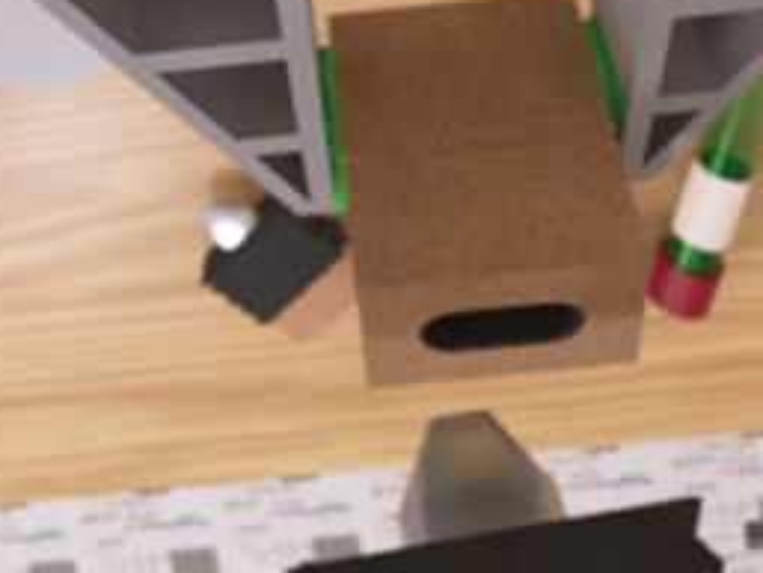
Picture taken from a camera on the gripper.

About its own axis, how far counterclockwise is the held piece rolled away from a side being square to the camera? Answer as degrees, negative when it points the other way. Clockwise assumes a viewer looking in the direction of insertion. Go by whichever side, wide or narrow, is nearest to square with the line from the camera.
-4

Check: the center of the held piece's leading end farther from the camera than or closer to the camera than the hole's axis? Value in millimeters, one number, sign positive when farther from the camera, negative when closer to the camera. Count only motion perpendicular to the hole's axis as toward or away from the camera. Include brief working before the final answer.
Tip at (458, 419), hole at (502, 328)
Gap along the axis ≈ 8.4 mm
Pushed straight in, it lands at (446, 338)
Its miss has a component of 2.5 px farther from the camera
Scale that way ≈ 5.07 px/mm
Offset = 2.5 / 5.07 = 0.5 mm
Answer: 0.5

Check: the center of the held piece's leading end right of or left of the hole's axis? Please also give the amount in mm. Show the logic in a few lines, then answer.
Tip at (458, 419), hole at (502, 328)
Gap along the axis ≈ 8.4 mm
Pushed straight in, it lands at (446, 338)
Its miss has a component of 57.2 px left
Scale that way ≈ 10.03 px/mm
Offset = 57.2 / 10.03 = 5.7 mm
Answer: left, 5.7 mm

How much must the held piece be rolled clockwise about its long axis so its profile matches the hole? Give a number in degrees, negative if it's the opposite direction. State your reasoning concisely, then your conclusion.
Across its tip, its midline runs from (426, 425) to (490, 413)
Matched to the hole, that would run from (426, 425) to (490, 414)
So it's rolled about 1° counterclockwise
Answer: 1
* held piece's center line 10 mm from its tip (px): (483, 526)
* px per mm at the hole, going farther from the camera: 5.1
